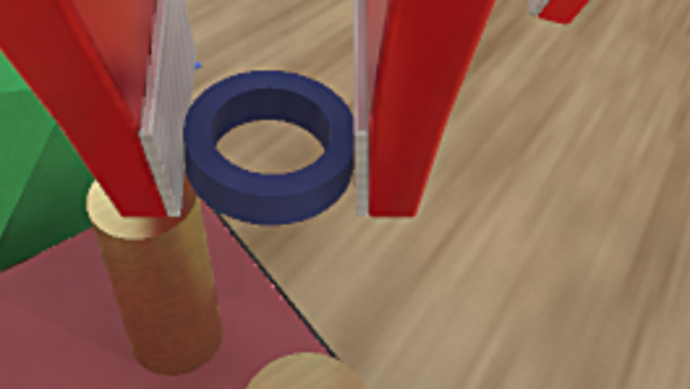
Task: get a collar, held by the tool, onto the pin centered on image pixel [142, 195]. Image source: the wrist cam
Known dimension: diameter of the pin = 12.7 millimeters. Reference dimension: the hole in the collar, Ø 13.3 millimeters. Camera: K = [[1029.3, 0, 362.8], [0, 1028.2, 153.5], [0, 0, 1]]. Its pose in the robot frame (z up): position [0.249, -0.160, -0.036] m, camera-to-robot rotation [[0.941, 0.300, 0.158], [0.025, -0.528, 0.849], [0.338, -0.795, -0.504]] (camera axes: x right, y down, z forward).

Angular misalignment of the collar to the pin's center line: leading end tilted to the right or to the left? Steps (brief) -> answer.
Leading end at [269, 161]
10 mm back along its center line: [272, 99]
If it were straight, that would be at [263, 99]
The difference has a component of 8.8 px to the right
At about 9.27 px/mm, that's 8.8 / 9.27 = 0.9 mm
Its tail end leans asin(0.9 / 10) = 5° that way, so its leading end points to the left
=> Left

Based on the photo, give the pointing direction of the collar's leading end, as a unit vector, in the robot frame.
[0.23, 0.26, -0.94]

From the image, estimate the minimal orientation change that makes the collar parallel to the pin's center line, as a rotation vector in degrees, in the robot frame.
[1, -5, -1]

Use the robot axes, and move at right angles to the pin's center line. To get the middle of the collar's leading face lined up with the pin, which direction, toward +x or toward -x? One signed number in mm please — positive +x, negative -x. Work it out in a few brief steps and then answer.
Move to the right ≈ -15.0 mm, along [0.89, 0.24, 0.38]
Move further from the camera ≈ 1.3 mm, along [-0.32, 0.93, 0.16]
x: -15.0 × 0.89 + 1.3 × -0.32 = -13.8 mm
=> -13.8

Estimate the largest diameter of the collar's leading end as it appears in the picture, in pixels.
168

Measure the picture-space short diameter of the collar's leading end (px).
124

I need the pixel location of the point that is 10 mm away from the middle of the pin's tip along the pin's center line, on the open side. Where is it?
[127, 136]

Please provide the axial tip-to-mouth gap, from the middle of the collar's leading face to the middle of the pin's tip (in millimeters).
3.6

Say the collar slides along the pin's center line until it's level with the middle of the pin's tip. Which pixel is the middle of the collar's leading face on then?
[271, 181]
